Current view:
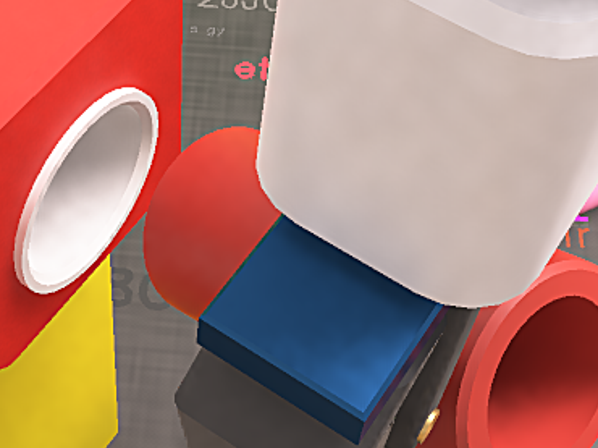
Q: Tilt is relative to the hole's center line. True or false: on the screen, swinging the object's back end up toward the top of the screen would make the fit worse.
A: True
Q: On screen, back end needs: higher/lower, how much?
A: Lower, 2°
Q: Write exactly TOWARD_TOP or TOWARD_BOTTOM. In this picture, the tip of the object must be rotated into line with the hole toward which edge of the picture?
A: TOWARD_TOP
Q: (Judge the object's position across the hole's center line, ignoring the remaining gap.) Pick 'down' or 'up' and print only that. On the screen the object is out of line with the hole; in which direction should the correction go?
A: down
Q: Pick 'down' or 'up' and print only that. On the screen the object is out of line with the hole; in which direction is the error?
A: up
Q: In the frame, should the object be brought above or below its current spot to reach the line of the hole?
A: Below
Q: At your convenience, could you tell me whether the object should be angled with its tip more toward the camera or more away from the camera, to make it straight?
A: Toward
